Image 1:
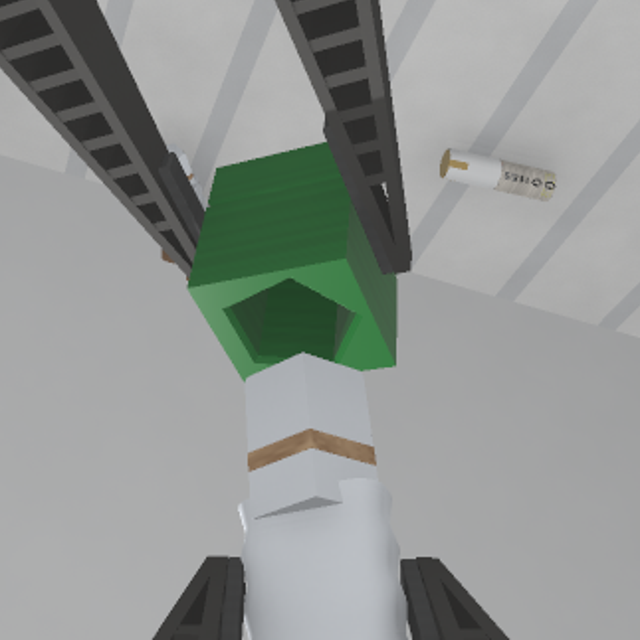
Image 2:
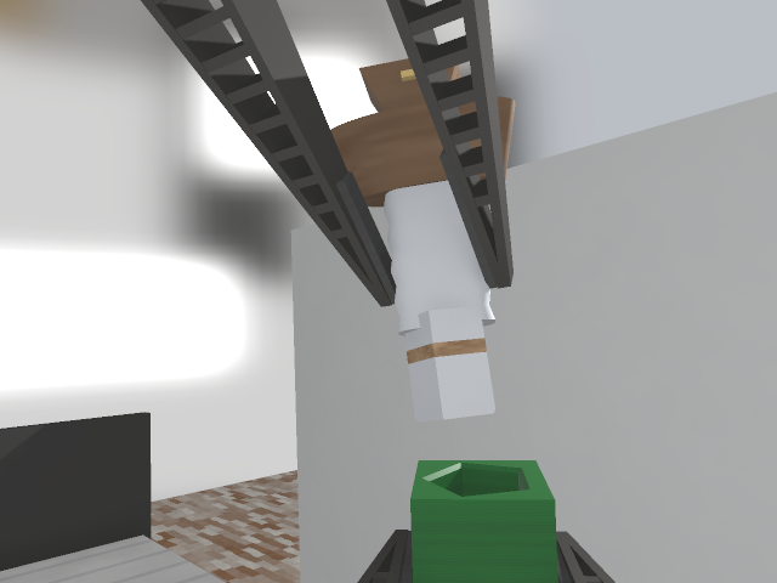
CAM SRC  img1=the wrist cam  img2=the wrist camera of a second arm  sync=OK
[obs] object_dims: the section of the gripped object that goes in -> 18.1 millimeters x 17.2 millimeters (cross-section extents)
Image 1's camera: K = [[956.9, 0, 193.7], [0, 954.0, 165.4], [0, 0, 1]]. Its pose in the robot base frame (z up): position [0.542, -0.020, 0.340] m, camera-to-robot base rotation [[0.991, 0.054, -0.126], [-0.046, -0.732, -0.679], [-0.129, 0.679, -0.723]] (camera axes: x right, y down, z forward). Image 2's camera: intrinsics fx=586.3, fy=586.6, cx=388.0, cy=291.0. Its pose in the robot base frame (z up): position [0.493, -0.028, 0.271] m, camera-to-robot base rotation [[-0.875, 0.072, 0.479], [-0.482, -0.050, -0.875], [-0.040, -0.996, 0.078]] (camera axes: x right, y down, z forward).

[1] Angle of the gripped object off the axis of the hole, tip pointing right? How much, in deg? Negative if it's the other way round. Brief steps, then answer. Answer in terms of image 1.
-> Tip at (303, 383)
30 mm back along its center line: (321, 580)
If it were straight, that would be at (284, 564)
The difference has a component of 40.1 px right
At about 7.61 px/mm, that's 40.1 / 7.61 = 5.3 mm
Its back end leans asin(5.3 / 30) = 10° that way, so its tip points left
Answer: -10
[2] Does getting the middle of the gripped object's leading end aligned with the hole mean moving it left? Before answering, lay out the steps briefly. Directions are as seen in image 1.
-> Tip at (303, 383), hole at (292, 327)
Gap along the axis ≈ 13.5 mm
Pushed straight in, it lands at (310, 318)
Its miss has a component of 16.7 px right
Scale that way ≈ 6.01 px/mm
Offset = 16.7 / 6.01 = 2.8 mm
Answer: Yes
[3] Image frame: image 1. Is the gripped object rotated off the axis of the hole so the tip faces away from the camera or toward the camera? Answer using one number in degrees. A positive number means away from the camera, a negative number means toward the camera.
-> -8
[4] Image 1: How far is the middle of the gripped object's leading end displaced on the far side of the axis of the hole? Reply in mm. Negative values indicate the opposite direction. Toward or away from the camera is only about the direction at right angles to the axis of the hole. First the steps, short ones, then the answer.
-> Image 1: tip at (303, 383), hole at (292, 327)
Image 2: tip at (459, 417), hole at (478, 478)
Let g be the gap along the axis, d the offset away from image 1's camera, and s the offset to the right in image 1
s ≈ 2.8 mm
In image 1 it looks 8.2 mm out along the axis: 0.75 g + 0.66 d - 0.01 s = 8.2
In image 2 it looks 12.4 mm out along the axis: 0.95 g + 0.28 d + 0.12 s = 12.4
Solving: g = 13.6 mm, d = -3.0 mm
Answer: -3.0
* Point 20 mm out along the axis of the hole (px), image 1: (280, 426)
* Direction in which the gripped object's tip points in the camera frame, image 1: [0.00, -0.73, 0.68]
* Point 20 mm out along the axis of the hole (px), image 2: (475, 385)
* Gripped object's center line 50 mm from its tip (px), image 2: (428, 198)
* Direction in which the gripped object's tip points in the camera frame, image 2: [0.12, 0.97, -0.21]
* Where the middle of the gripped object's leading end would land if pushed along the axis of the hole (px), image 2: (461, 480)
